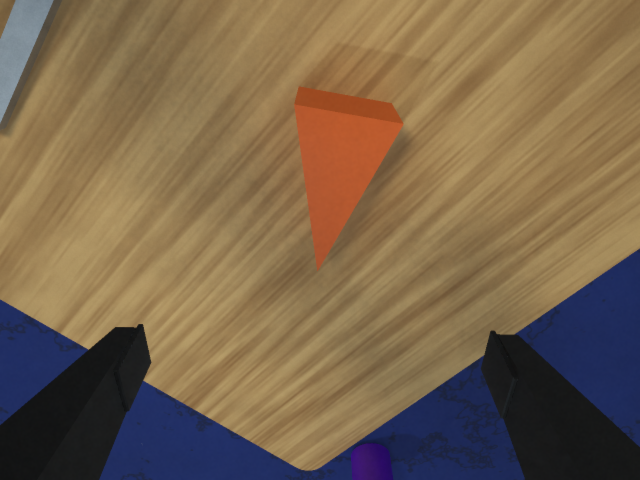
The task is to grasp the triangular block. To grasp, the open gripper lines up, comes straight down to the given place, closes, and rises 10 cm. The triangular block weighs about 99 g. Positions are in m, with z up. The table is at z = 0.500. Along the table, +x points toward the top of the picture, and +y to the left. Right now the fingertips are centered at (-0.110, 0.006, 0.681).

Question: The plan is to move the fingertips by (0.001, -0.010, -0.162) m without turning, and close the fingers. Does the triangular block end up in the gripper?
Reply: Yes.

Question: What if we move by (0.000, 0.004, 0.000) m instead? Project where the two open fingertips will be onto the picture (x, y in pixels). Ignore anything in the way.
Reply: (130, 343) and (467, 349)

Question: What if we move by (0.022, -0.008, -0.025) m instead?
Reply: (193, 217) and (500, 223)

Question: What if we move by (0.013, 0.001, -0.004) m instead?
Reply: (140, 290) and (487, 297)

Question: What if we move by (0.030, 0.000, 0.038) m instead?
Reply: (14, 370) and (608, 381)

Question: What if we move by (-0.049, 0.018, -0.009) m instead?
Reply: (130, 442) and (392, 447)

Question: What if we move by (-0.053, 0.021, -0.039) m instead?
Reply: (152, 380) and (372, 384)
